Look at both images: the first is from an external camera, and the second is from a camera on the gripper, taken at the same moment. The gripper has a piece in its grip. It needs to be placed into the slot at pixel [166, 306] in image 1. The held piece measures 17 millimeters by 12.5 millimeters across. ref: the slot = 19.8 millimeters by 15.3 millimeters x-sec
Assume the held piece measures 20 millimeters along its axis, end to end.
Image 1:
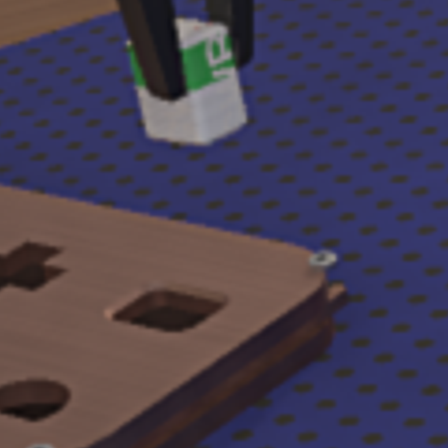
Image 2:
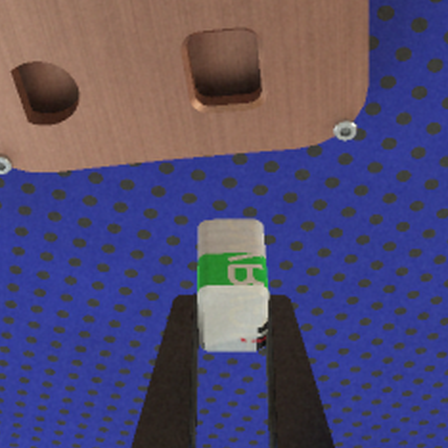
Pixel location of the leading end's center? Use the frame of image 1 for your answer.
[198, 132]

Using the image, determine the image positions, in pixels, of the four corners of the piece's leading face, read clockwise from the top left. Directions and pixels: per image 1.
[151, 139], [191, 119], [245, 126], [205, 146]

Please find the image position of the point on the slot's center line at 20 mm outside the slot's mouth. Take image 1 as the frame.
[150, 212]

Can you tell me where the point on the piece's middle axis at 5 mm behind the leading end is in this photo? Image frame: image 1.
[192, 107]

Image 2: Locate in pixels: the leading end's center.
[230, 249]

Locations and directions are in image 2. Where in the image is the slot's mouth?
[225, 72]

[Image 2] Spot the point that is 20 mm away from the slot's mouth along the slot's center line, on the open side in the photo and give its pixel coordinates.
[225, 125]

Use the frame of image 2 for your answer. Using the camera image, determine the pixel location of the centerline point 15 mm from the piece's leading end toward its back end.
[232, 302]

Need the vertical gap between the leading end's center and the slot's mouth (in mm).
39.4

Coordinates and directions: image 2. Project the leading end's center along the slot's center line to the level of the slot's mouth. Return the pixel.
[229, 129]

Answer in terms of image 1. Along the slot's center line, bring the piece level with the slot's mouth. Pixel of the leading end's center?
[229, 322]

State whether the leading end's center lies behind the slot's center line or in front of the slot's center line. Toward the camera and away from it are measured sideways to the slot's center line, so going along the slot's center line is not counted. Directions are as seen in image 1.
in front

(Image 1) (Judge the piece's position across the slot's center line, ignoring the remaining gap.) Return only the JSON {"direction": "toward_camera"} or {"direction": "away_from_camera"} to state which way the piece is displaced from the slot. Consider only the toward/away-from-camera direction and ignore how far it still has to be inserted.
{"direction": "toward_camera"}

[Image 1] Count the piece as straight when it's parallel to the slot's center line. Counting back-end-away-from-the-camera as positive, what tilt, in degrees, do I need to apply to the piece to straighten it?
-5.2 degrees

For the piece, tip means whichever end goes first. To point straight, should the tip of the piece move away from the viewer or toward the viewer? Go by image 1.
away

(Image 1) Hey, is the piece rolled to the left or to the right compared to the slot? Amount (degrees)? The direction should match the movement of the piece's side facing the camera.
6.4 degrees left
